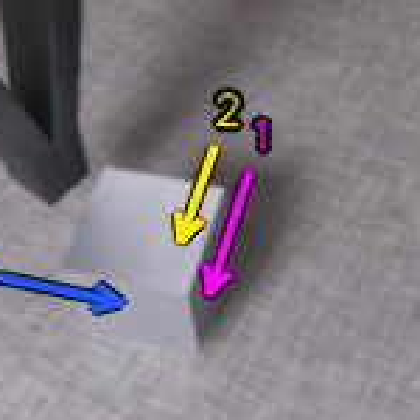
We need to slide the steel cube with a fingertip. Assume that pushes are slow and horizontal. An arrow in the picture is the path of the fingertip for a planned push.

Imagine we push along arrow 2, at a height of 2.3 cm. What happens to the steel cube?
It slides, and turns clockwise by about 25° (seen from above).
